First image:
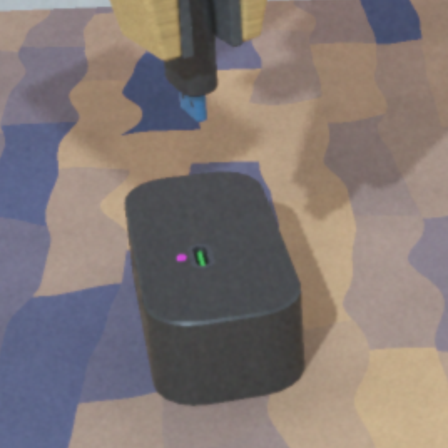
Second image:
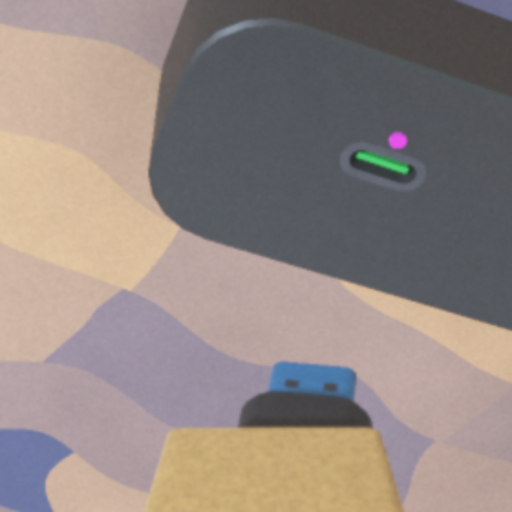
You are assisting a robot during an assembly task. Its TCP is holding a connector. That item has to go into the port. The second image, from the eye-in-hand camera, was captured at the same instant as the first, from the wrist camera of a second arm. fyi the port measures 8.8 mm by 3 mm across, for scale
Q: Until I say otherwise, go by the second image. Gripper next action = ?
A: Swing the connector's rear end 7 degrees right and 4 degrees away from the camera, pivoting on its leading end. Turn it 21 degrees clockwise, as seen from its rear end. Shift the connector 0.90 cm right and 0.43 cm away from the camera. Then slide it straight in.
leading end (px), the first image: (193, 112)
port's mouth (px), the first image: (201, 256)
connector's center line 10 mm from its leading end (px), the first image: (190, 69)
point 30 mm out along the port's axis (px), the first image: (189, 132)
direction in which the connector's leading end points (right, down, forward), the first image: [-0.04, 0.80, 0.60]
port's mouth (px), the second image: (383, 166)
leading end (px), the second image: (314, 371)
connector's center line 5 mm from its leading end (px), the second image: (308, 407)
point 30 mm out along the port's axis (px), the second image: (401, 335)
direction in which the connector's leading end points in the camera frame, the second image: [0.13, -0.63, 0.77]
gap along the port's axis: 3.88 cm
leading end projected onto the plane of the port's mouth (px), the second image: (306, 143)
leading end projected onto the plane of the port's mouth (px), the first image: (208, 278)
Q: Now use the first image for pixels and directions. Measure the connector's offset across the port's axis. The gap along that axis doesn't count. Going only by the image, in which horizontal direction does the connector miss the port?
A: Rightward
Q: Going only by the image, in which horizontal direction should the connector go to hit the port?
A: Leftward
